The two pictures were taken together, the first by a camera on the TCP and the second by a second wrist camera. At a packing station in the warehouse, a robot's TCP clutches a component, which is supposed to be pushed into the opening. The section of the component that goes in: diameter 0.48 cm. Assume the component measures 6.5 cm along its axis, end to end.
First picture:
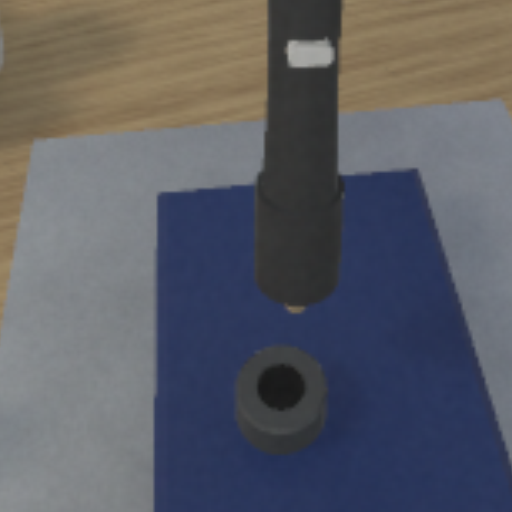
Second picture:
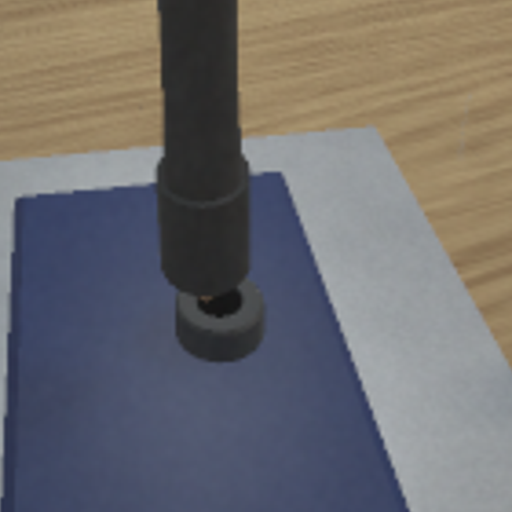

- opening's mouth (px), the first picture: (281, 385)
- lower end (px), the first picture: (295, 307)
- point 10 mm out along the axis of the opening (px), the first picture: (281, 328)
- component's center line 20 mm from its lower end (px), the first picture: (300, 166)
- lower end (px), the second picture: (206, 293)
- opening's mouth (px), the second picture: (219, 299)
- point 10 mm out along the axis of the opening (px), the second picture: (219, 228)
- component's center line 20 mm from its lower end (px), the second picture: (202, 154)
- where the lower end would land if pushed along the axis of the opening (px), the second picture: (207, 336)
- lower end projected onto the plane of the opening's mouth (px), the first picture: (295, 339)

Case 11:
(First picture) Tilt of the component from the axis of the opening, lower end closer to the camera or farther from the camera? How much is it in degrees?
8 degrees closer

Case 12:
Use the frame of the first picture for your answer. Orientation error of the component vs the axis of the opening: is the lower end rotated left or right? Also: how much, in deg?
1 degree left

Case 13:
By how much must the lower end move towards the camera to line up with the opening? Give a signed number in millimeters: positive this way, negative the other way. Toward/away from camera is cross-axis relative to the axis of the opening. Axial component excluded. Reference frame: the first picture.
5.8

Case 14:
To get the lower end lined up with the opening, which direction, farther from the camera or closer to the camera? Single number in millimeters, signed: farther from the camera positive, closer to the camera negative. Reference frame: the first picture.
-5.8

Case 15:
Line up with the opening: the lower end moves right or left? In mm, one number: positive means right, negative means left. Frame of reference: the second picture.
1.5
